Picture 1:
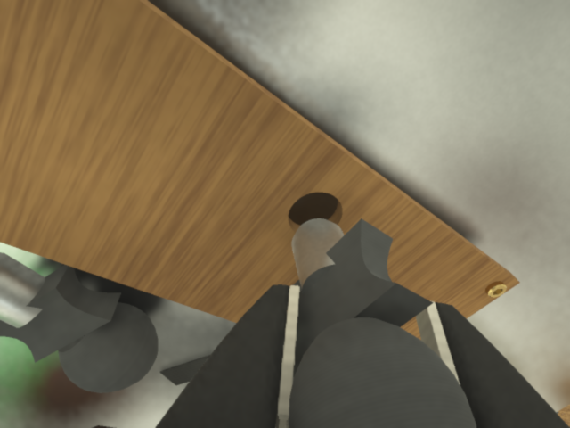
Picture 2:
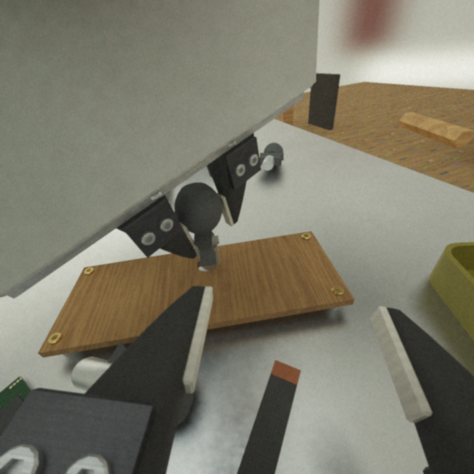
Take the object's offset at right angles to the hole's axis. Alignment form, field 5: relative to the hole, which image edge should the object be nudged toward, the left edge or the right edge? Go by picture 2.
Left edge
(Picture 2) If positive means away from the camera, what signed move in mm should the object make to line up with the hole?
+3 mm
